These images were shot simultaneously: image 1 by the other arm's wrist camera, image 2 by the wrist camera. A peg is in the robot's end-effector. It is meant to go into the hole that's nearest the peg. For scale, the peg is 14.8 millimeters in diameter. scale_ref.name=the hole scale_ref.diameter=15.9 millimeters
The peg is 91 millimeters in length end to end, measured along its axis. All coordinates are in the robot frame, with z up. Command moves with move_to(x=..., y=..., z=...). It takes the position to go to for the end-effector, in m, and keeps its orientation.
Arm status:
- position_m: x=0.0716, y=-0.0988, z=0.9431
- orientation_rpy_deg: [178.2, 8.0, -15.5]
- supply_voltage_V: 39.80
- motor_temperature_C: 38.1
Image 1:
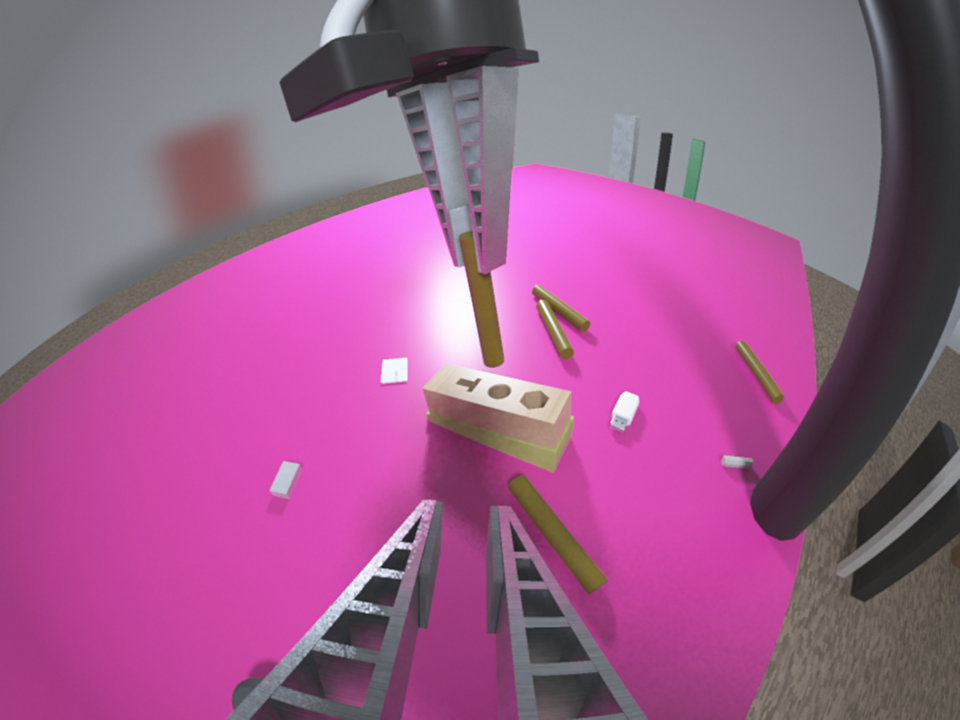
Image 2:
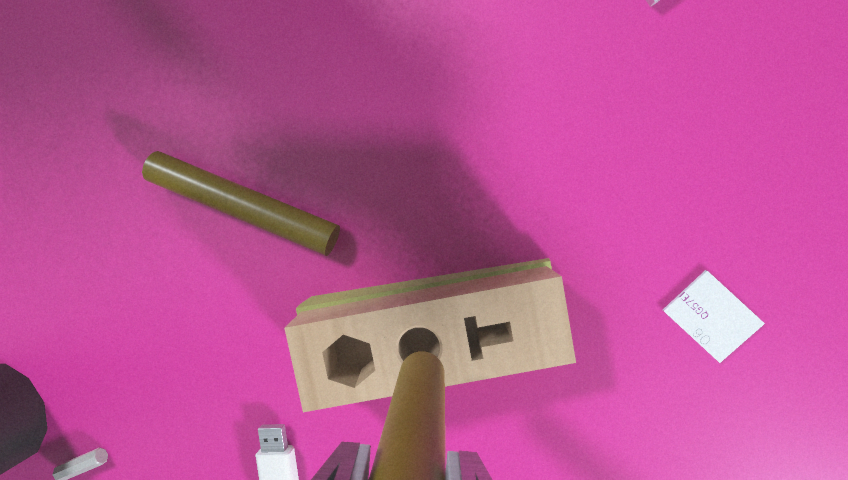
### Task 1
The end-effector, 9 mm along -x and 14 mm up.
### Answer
move_to(x=0.0626, y=-0.0988, z=0.9571)
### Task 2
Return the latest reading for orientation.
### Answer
[178.2, 8.0, -15.5]
